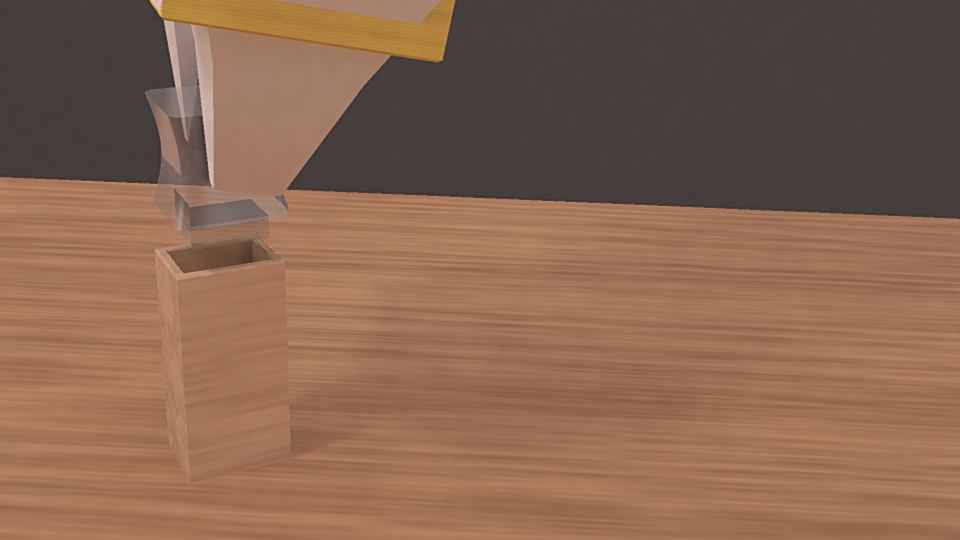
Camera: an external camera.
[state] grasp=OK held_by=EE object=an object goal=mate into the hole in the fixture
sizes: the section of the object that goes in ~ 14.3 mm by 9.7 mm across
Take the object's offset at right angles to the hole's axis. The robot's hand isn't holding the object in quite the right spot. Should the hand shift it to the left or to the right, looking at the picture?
It should shift it to the left.
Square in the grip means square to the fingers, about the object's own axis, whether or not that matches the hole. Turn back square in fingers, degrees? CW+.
+7°
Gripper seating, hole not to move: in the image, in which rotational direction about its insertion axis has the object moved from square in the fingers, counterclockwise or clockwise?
Counterclockwise
